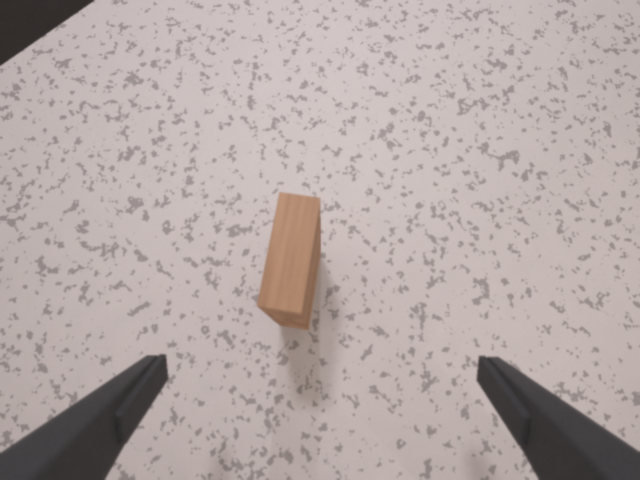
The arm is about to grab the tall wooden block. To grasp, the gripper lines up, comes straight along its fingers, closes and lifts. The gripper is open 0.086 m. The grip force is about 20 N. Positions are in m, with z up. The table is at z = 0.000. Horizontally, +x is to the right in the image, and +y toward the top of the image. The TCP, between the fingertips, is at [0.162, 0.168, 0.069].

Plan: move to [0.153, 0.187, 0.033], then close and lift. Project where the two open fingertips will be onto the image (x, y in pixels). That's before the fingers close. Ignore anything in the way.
[182, 313] and [410, 314]

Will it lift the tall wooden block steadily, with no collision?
Yes.
